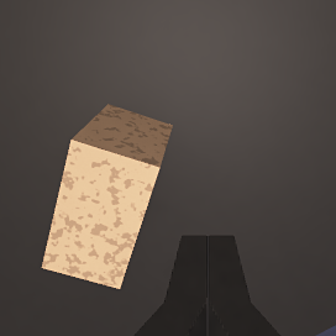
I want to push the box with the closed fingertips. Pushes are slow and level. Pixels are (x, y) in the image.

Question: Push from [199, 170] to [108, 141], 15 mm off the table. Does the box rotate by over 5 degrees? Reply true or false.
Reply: true
